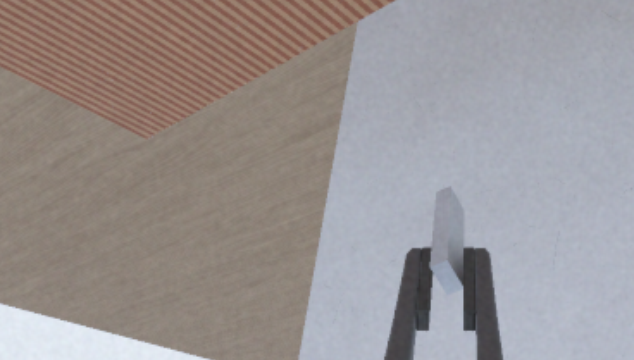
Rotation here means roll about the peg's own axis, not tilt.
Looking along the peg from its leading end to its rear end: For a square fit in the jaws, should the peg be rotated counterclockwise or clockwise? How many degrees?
Counterclockwise, 26°
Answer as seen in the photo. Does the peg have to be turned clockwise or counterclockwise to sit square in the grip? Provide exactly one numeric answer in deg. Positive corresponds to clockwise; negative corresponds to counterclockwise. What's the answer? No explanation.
26
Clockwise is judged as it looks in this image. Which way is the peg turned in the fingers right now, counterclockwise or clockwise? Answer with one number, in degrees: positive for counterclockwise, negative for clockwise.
26
